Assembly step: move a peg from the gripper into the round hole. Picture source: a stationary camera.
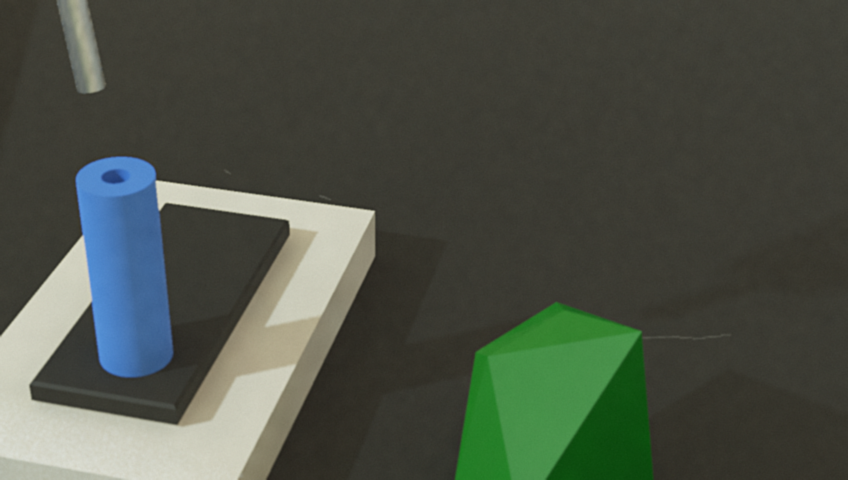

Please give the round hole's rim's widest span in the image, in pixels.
30 px
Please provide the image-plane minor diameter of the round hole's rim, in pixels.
15 px
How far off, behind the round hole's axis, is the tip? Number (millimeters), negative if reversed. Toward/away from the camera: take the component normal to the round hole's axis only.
-1.5
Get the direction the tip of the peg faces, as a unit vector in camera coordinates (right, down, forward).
[0.12, 0.90, 0.41]
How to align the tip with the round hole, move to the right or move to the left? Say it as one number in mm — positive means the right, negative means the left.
+2.9
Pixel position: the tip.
(91, 88)
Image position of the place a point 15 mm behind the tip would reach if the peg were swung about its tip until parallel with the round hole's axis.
(83, 21)
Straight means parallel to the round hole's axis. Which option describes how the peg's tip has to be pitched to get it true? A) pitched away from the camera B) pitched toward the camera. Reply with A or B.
A
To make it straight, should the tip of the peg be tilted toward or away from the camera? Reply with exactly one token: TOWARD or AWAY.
AWAY
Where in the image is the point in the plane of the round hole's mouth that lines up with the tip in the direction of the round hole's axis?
(102, 181)
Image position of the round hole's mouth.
(115, 176)
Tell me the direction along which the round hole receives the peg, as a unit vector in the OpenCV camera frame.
[-0.01, 0.84, 0.54]
